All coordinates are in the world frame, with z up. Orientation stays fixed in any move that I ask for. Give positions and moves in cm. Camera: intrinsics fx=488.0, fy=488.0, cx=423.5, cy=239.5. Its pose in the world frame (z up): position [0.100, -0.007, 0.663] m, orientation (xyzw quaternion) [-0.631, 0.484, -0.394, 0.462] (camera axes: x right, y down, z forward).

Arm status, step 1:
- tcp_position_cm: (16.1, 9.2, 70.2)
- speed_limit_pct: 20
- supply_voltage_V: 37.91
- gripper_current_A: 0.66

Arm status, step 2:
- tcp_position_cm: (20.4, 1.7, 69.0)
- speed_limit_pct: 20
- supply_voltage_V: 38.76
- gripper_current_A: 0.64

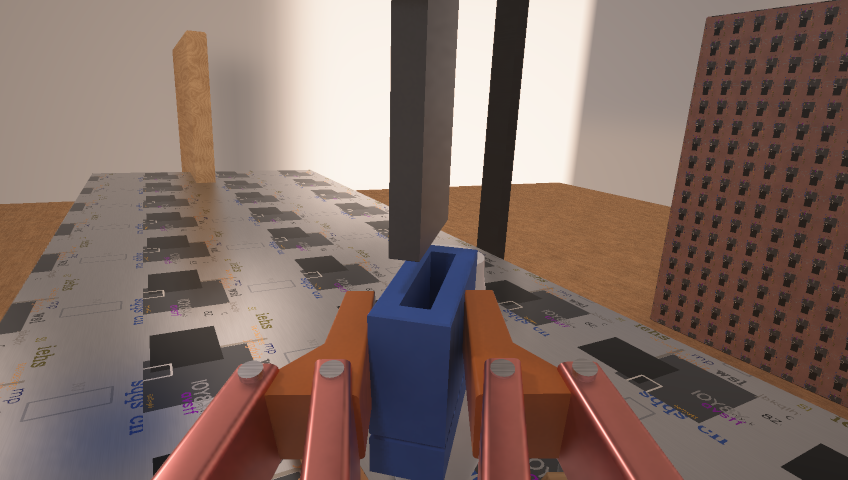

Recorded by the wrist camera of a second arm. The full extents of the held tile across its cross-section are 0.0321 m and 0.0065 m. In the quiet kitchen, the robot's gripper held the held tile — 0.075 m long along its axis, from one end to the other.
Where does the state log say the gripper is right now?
(20.4, 1.7, 69.0)
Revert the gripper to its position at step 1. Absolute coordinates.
(16.1, 9.2, 70.2)
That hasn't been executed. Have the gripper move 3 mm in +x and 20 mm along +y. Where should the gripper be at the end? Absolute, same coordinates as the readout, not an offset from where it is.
(20.7, 3.7, 69.0)
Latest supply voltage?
38.76 V
